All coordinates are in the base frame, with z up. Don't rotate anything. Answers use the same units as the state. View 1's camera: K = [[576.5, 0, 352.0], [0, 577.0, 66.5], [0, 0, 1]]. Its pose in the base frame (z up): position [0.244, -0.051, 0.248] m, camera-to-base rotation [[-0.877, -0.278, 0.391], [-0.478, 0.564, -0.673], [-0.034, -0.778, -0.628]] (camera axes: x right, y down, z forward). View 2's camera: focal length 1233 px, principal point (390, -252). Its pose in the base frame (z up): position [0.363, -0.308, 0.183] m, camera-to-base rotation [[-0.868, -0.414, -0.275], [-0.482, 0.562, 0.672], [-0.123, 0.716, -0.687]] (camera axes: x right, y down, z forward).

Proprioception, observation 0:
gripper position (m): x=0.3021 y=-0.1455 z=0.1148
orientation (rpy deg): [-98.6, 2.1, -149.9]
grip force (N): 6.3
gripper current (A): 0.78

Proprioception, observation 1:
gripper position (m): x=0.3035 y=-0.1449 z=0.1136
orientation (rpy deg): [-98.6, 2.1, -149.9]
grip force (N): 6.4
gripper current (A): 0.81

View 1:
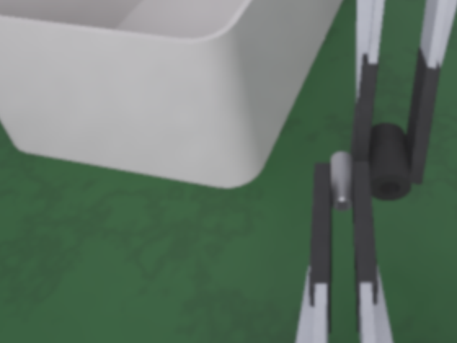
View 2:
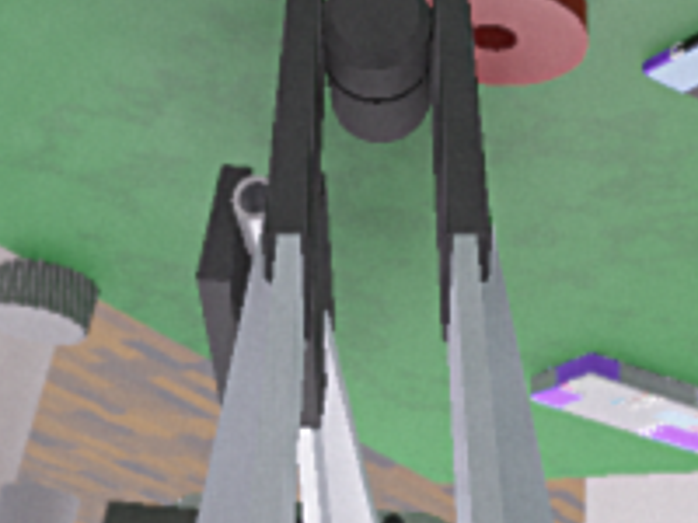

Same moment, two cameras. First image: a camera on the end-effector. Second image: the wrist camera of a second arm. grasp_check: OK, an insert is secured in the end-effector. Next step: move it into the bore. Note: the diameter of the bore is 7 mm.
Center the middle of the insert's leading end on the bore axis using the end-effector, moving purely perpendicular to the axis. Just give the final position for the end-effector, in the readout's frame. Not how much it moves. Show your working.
Now at x=0.3035 y=-0.1449 z=0.1136
Move by x=-0.0125 y=-0.0083 z=-0.0165
x: 0.3035 - 0.0125 = 0.2910
y: -0.1449 - 0.0083 = -0.1532
z: 0.1136 - 0.0165 = 0.0971
Answer: x=0.2910 y=-0.1532 z=0.0971

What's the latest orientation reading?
[-98.6, 2.1, -149.9]

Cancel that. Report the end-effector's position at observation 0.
x=0.3021 y=-0.1455 z=0.1148
